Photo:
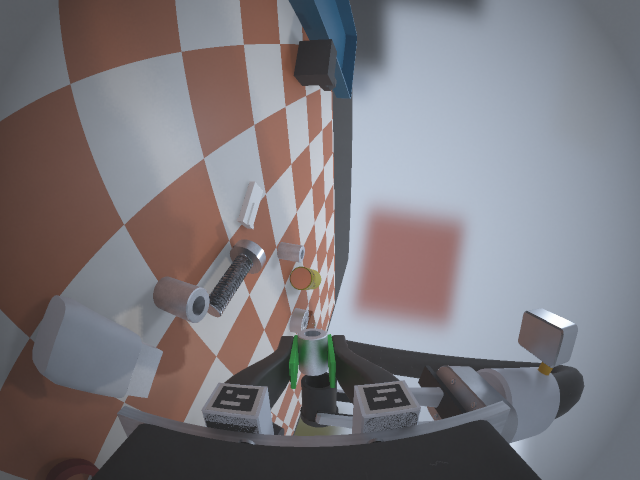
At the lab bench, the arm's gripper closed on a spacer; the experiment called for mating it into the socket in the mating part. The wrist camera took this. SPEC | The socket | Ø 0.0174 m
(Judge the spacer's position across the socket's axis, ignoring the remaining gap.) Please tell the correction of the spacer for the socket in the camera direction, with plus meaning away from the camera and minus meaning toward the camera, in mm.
+12 mm
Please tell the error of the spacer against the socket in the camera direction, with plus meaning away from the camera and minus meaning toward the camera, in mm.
-12 mm
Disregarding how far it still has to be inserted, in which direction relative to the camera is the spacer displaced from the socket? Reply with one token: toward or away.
toward
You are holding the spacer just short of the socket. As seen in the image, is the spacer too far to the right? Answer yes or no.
No
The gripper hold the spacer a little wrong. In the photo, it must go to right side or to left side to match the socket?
Right side
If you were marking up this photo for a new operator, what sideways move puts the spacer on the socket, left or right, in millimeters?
Right, 3 mm
